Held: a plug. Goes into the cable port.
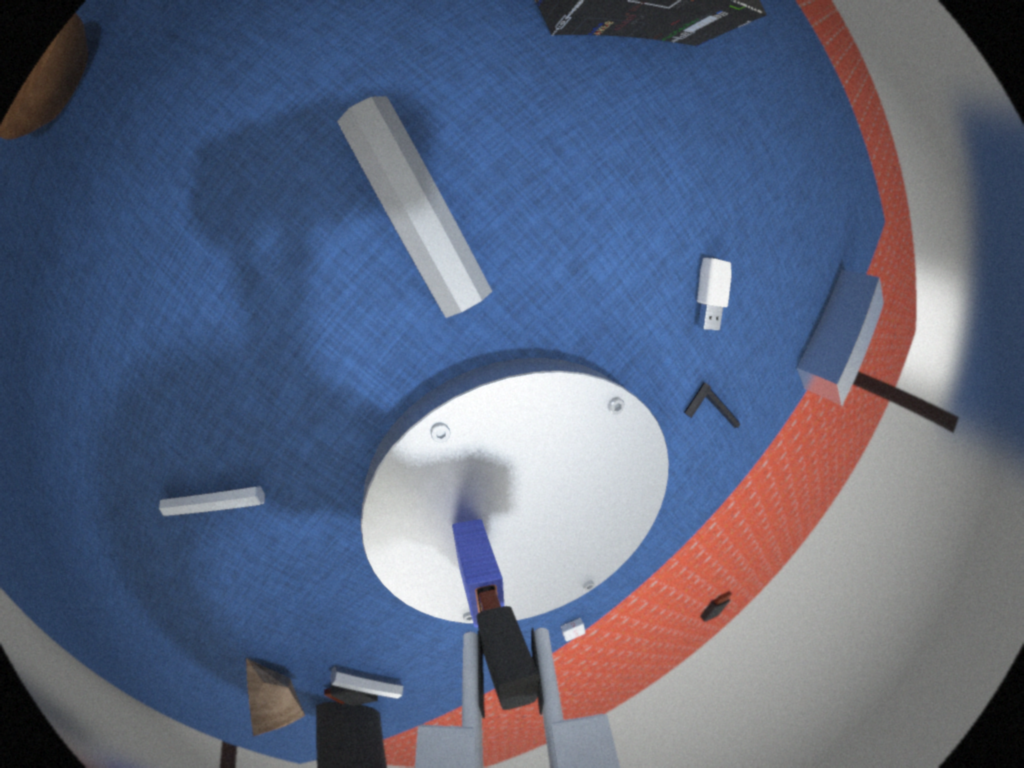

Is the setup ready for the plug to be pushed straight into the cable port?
Yes. It's lined up and straight, so slide it straight in.

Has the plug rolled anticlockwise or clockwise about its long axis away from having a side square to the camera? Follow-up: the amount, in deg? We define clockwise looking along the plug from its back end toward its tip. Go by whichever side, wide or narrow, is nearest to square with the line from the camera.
Clockwise, 6.0°

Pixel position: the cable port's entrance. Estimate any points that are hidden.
[487, 605]

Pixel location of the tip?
[488, 608]

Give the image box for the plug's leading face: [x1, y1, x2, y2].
[478, 588, 498, 625]

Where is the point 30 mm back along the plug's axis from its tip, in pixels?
[514, 680]

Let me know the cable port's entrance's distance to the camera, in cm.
13.4 cm

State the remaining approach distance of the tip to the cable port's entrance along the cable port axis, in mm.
1.5 mm

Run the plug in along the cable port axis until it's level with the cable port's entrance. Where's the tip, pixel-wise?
[487, 605]

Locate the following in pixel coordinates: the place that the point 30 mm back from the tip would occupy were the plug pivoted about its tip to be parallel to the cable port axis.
[513, 680]

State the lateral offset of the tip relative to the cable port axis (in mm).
0.0 mm
